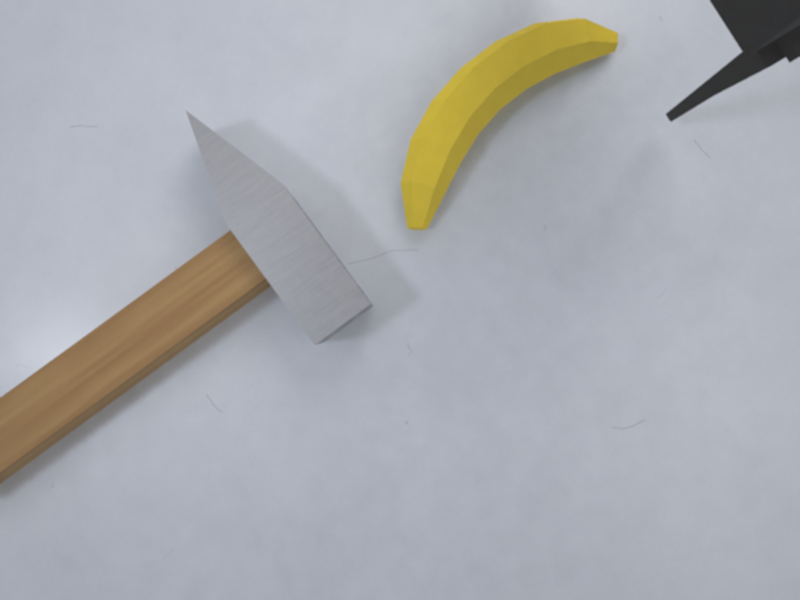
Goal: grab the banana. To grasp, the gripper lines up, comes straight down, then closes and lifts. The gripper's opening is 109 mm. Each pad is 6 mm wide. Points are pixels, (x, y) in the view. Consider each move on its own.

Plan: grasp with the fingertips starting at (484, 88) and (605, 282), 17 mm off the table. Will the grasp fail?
Yes.

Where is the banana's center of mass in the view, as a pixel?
(489, 98)

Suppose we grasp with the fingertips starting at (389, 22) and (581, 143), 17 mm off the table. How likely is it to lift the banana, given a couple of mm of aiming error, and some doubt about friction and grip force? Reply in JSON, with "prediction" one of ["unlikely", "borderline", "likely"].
{"prediction": "borderline"}
